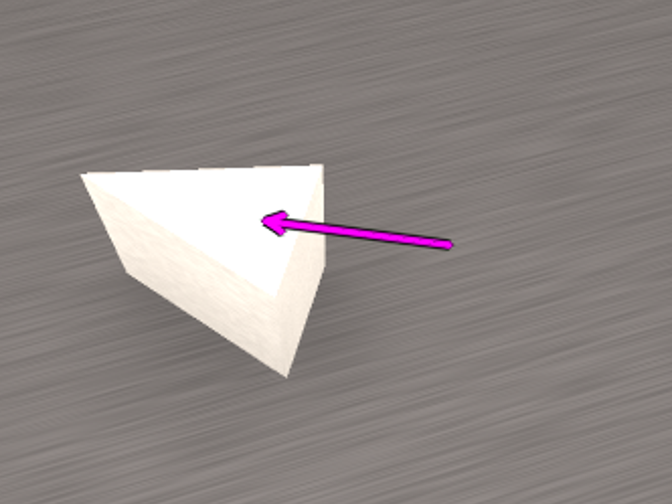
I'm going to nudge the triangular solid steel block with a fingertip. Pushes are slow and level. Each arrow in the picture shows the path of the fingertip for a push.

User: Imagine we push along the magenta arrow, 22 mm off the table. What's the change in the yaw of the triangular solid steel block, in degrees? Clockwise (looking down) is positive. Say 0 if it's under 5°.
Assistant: -45
